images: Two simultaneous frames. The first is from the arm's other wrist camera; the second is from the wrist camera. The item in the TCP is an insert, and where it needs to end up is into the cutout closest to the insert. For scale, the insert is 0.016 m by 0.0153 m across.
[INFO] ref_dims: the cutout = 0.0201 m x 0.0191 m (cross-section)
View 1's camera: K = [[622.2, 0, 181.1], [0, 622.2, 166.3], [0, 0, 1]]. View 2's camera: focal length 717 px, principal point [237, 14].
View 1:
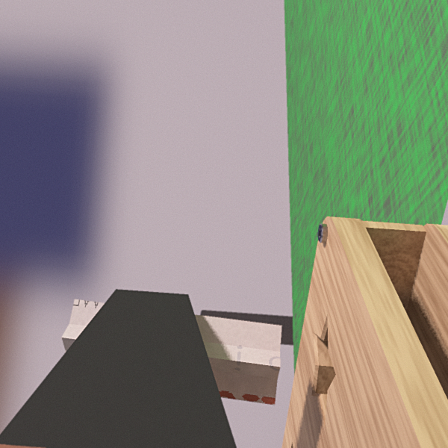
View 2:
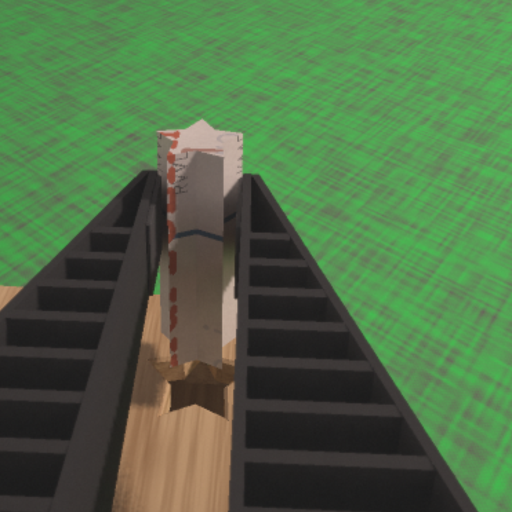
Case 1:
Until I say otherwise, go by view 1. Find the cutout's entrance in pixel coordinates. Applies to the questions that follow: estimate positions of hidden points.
[322, 368]
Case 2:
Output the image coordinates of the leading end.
[277, 364]
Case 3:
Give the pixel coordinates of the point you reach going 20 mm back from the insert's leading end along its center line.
[184, 351]
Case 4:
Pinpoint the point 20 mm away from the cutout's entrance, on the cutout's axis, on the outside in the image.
[228, 361]
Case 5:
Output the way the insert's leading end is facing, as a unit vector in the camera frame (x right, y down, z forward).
[0.99, 0.10, -0.10]
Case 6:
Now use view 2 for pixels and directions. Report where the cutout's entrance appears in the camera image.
[198, 376]
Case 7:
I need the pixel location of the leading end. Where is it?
[199, 342]
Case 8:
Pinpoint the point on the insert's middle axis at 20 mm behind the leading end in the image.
[198, 257]
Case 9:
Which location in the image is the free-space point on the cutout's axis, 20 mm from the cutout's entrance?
[197, 302]
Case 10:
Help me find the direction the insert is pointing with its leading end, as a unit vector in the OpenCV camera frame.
[-0.01, 0.96, 0.29]
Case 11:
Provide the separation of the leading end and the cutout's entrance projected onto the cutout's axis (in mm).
9.5
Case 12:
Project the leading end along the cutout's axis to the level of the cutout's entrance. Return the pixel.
[199, 376]
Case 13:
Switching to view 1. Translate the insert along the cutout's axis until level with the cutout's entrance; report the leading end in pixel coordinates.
[322, 367]
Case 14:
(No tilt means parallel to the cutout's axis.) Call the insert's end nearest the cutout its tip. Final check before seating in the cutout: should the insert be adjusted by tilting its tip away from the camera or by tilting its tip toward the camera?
It should be adjusted by tilting its tip 4.8° away from the camera.
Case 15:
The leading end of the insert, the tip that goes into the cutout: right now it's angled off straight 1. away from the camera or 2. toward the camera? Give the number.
2
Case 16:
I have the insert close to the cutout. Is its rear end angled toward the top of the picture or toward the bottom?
Top
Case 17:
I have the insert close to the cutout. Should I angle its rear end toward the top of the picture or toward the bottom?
Bottom
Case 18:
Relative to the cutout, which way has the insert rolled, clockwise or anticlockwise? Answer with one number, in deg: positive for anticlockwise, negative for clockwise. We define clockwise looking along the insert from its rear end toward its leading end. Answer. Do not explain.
1.2
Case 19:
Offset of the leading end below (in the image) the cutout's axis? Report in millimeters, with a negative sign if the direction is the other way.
-0.2
